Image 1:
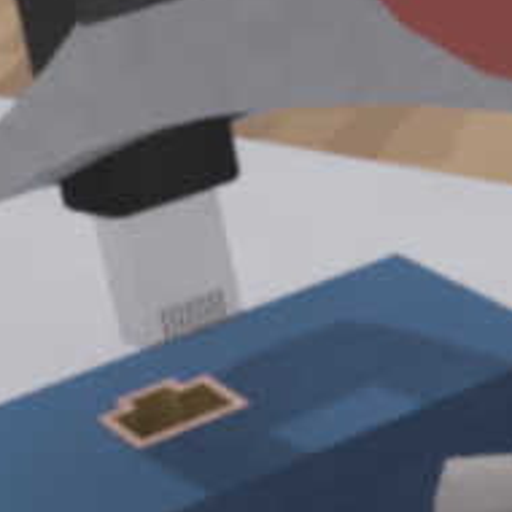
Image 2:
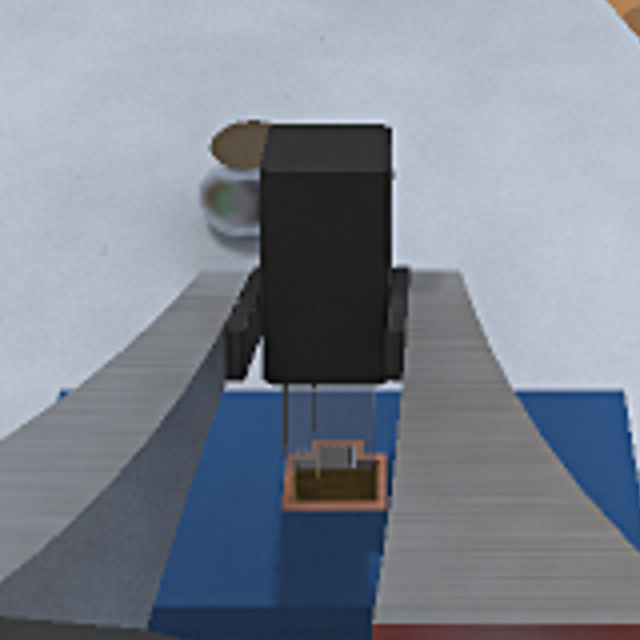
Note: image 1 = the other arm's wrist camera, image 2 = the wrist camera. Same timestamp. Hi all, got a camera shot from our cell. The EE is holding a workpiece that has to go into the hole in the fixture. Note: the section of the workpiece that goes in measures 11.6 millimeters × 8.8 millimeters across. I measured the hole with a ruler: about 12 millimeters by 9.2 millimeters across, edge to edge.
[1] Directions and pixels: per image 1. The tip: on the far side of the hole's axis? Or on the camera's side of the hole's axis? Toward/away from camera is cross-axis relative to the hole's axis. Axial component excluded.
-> Camera's side
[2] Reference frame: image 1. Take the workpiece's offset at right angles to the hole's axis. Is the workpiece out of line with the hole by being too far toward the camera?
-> Yes
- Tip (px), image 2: (329, 454)
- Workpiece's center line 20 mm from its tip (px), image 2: (328, 323)
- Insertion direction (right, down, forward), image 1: [0.12, 0.89, 0.43]
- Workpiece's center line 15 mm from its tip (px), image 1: (153, 195)
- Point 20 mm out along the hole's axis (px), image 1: (148, 247)
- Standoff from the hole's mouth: 12 mm
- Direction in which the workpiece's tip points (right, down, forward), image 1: [0.21, 0.94, 0.27]
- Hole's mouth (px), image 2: (335, 480)
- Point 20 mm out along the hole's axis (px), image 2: (330, 378)
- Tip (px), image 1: (183, 330)
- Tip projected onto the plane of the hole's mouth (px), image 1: (197, 428)
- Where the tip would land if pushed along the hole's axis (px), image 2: (332, 514)
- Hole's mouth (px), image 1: (173, 411)
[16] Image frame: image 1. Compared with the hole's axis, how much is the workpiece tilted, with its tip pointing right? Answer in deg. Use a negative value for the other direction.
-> 4
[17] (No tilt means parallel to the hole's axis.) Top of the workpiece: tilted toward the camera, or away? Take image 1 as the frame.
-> Away
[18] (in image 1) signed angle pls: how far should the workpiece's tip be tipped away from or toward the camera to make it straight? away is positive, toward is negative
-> +10°
